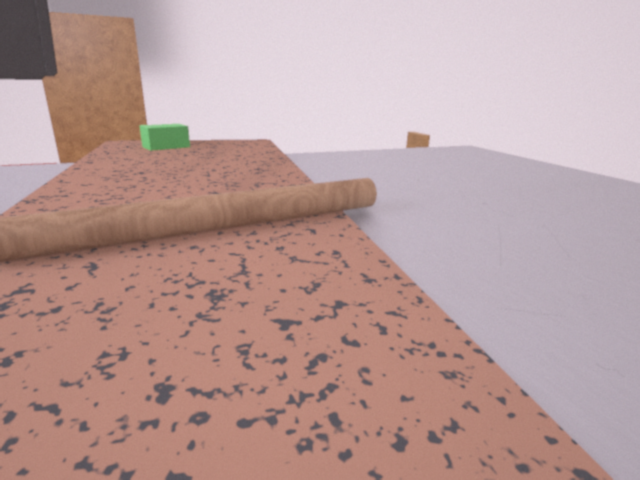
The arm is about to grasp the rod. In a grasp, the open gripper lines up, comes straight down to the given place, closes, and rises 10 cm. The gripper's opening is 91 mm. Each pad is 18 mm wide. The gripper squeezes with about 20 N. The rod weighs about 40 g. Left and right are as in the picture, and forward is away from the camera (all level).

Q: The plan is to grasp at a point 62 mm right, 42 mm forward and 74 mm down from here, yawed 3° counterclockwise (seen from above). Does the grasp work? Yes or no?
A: Yes
